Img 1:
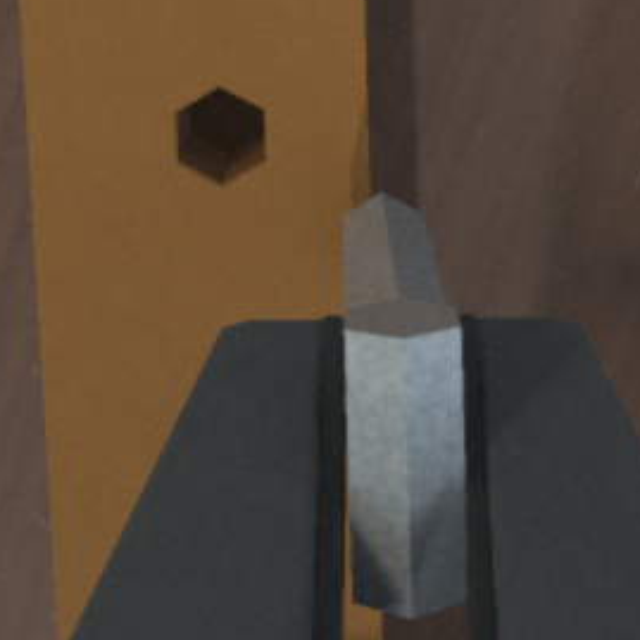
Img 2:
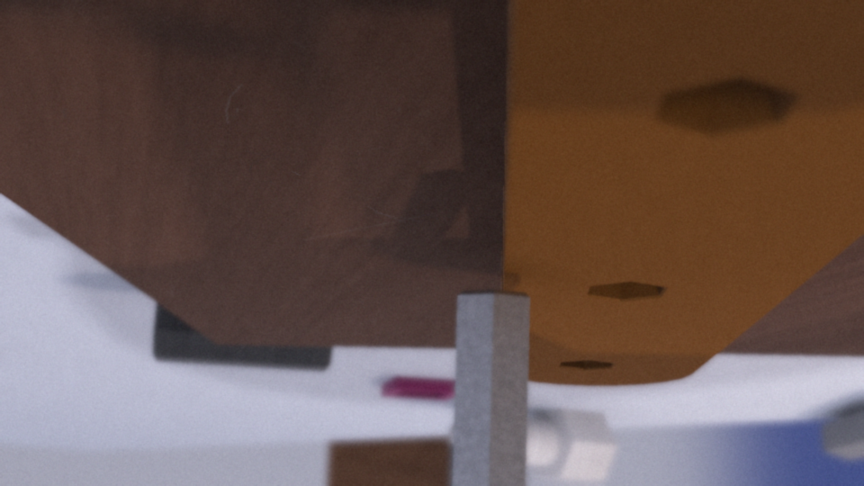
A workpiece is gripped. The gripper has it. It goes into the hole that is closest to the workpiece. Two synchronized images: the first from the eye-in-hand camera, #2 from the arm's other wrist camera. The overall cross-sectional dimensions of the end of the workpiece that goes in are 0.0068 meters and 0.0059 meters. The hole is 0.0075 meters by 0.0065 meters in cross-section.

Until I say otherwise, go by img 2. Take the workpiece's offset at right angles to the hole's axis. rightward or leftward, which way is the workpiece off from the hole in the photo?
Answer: leftward
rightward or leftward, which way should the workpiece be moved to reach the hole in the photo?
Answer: rightward
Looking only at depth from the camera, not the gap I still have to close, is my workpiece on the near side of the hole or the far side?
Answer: It's on the near side.
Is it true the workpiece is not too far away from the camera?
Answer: Yes
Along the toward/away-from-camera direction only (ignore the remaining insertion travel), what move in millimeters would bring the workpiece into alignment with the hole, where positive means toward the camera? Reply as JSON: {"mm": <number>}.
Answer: {"mm": -8}
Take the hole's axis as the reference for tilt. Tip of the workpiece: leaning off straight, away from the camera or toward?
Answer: Toward
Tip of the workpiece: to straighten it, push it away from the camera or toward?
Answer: Away
